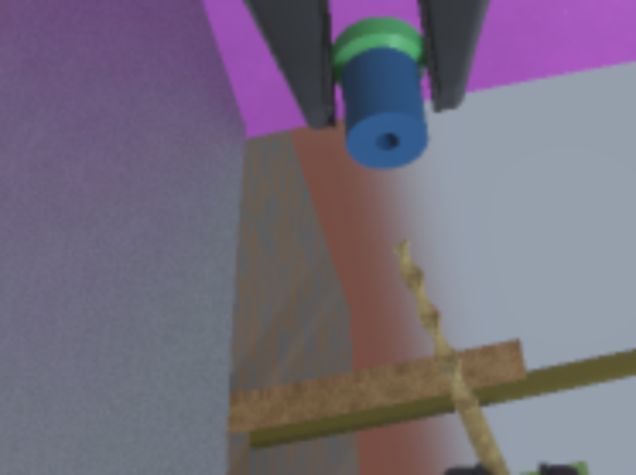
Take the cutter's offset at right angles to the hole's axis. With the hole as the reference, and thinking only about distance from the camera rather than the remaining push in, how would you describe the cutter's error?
Further from the camera than the target

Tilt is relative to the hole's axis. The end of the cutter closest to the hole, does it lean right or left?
It leans left.

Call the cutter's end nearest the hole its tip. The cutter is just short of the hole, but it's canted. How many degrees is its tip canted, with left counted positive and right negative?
+12°

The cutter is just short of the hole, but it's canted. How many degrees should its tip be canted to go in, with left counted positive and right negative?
-12°

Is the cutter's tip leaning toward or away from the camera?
It's leaning away from the camera.

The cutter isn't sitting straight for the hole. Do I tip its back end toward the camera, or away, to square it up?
Away

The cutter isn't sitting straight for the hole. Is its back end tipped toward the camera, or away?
Toward
